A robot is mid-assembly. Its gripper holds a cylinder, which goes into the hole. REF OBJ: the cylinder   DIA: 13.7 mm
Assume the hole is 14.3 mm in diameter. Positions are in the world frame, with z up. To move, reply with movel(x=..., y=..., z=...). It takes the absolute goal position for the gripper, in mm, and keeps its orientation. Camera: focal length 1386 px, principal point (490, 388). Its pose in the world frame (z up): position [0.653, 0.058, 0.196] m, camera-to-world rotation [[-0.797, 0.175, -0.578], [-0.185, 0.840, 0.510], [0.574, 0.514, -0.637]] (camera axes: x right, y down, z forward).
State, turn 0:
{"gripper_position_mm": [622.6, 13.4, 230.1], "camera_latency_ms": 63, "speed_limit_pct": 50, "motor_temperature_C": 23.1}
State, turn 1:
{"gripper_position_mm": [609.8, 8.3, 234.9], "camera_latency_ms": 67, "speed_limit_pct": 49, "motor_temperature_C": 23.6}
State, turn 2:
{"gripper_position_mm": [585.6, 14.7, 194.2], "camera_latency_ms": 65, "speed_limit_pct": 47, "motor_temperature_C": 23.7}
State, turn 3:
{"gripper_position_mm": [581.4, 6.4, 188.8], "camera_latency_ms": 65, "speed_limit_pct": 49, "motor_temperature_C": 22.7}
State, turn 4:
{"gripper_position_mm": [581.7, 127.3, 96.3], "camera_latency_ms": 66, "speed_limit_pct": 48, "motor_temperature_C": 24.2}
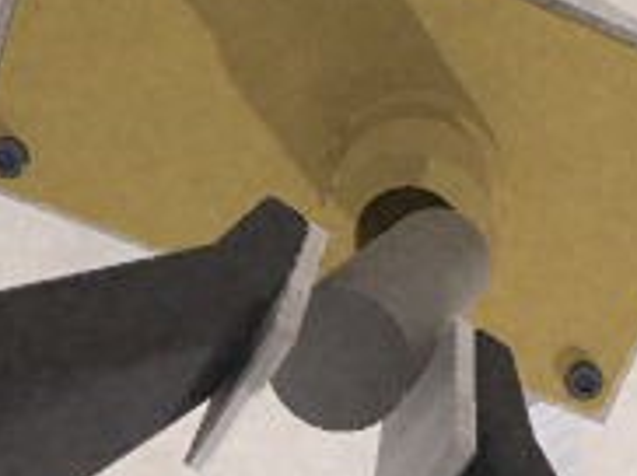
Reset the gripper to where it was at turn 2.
movel(x=585.6, y=14.7, z=194.2)
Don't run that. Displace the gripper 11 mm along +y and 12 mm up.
movel(x=581.7, y=138.3, z=108.3)
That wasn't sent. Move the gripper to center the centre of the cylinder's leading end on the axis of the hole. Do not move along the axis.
movel(x=584.7, y=126.5, z=93.9)
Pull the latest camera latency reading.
66 ms
